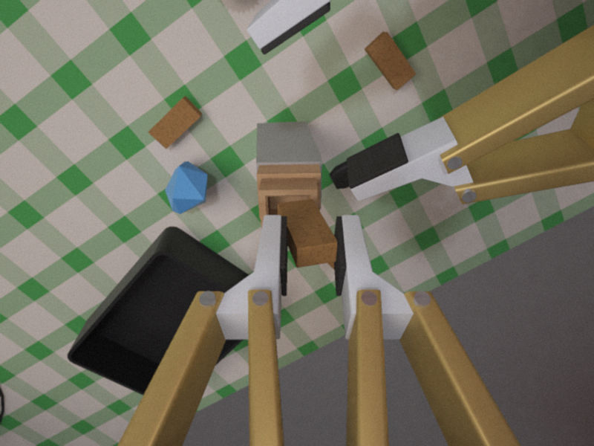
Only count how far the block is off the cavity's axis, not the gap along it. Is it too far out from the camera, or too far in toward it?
Too far in toward the camera, 3.0 mm.
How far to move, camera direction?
3.0 mm away from the camera.
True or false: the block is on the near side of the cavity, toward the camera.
True
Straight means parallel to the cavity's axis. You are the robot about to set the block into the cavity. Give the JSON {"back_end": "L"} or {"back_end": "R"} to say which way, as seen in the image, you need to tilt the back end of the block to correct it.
{"back_end": "L"}
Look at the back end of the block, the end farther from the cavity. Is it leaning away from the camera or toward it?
Away
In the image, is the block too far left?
No
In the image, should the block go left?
Yes
